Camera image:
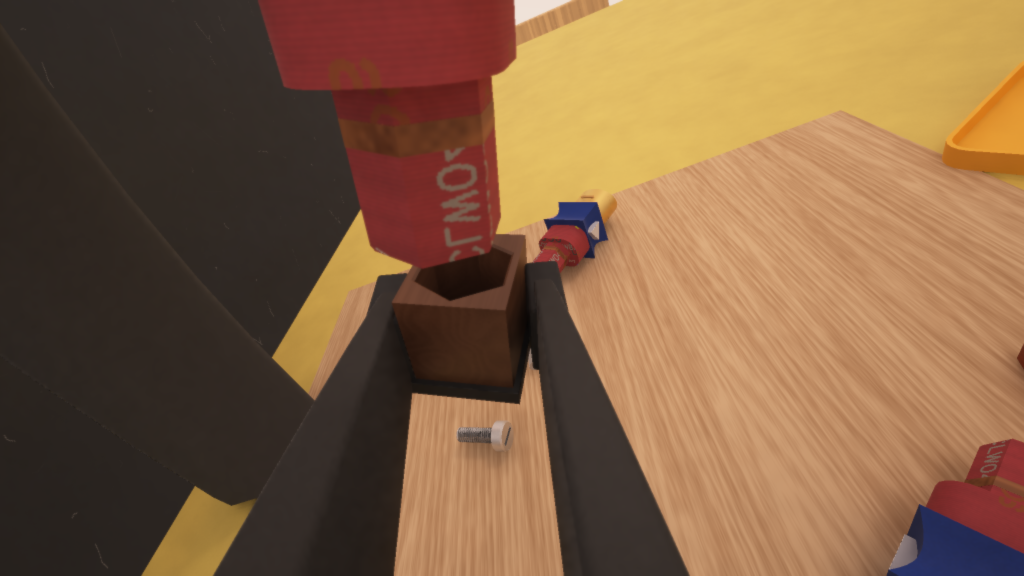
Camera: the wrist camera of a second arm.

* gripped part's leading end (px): (439,236)
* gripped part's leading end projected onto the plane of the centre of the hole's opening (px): (459,334)
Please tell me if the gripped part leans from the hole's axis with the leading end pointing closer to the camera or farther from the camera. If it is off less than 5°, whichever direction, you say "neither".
closer
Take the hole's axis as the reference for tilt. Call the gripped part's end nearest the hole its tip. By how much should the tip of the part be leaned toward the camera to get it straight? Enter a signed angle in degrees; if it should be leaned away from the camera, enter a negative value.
-6.9°
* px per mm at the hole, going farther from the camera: 2.7
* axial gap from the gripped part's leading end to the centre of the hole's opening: 21.2 mm
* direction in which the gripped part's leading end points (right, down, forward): [0.05, 0.83, 0.55]
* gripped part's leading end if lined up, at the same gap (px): (448,175)
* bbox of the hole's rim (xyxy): [415, 239, 510, 297]
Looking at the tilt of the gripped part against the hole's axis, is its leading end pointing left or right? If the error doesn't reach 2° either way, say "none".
left
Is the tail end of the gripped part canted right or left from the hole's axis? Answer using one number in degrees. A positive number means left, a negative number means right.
-2.4
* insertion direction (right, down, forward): [0.07, 0.75, 0.65]
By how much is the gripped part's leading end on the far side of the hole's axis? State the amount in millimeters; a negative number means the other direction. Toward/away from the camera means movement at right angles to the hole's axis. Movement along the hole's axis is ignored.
-20.8
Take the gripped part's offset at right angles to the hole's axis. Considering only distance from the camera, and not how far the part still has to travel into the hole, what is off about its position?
It is too close to the camera
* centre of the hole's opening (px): (463,266)
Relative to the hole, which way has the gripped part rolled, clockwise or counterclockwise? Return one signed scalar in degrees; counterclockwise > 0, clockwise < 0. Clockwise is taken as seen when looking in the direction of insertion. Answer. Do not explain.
3.8
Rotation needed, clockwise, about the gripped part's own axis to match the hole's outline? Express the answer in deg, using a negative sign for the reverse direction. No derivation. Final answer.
3.8
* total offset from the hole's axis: 21.1 mm
